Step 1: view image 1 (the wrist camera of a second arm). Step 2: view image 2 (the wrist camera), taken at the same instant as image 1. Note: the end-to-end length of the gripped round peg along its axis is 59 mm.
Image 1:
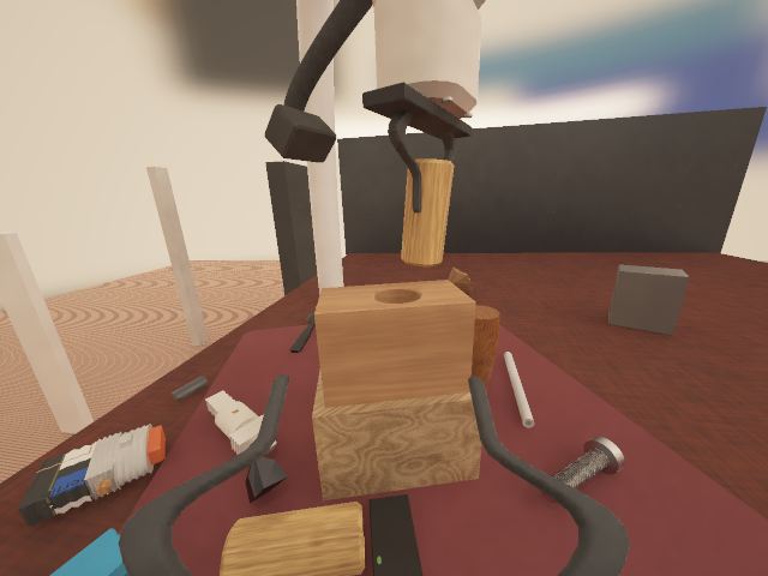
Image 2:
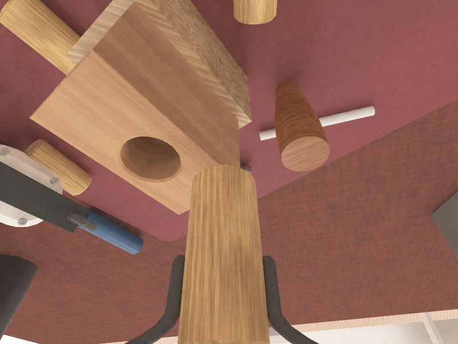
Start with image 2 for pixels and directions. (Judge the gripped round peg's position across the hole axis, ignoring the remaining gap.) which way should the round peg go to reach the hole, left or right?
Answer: left
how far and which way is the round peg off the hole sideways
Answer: 31.8 mm right
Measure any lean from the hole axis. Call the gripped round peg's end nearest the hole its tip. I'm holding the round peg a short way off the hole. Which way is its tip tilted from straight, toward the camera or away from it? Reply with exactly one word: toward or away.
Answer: toward
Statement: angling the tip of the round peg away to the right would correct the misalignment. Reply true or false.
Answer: true
